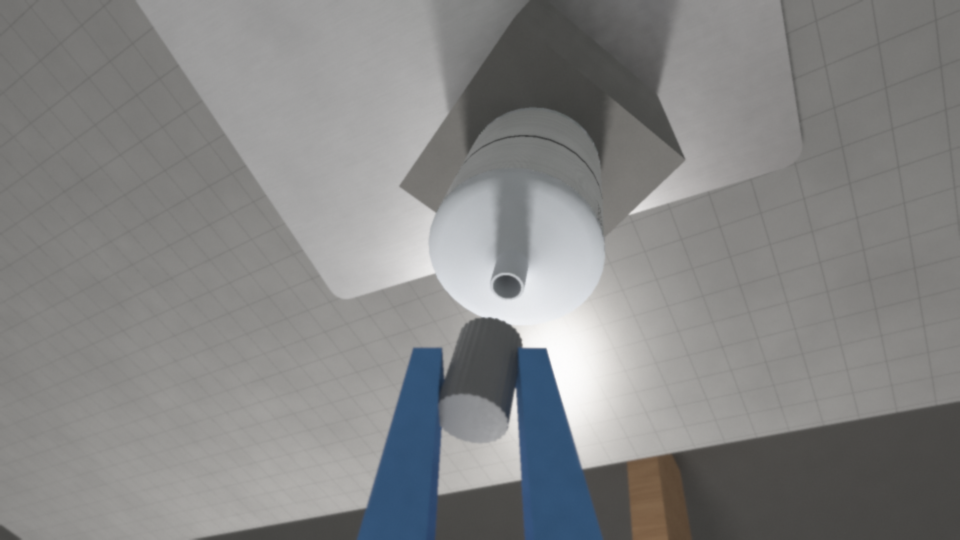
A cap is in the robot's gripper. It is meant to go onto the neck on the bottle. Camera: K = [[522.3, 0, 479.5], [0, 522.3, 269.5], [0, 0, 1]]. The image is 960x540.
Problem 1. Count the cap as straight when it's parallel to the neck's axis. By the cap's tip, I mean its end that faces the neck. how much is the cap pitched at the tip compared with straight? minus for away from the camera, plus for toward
+3°
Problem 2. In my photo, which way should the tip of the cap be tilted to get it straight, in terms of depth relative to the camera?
Away from the camera
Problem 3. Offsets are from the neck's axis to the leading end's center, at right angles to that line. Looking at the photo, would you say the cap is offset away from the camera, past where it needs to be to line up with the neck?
Yes
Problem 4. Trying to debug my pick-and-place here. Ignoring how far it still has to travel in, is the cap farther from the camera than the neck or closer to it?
Farther
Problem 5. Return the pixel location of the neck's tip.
(506, 286)
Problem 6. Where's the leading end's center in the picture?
(490, 341)
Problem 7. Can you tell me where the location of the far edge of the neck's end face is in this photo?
(503, 300)
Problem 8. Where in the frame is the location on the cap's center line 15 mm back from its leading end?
(479, 386)
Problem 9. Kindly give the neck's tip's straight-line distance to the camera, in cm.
15.1 cm
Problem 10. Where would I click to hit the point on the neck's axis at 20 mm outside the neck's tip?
(496, 330)
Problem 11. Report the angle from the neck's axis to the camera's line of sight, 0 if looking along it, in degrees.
35
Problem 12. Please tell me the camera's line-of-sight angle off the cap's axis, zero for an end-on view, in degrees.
45
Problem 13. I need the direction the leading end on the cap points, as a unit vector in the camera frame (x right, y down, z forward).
[0.19, -0.58, 0.79]
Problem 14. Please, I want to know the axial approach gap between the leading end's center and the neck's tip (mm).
23.8
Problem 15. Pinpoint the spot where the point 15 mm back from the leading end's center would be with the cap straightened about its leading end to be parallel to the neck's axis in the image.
(480, 383)
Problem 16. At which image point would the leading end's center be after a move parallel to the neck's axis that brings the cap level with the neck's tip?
(503, 288)
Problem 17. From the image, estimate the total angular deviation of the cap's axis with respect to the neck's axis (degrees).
3
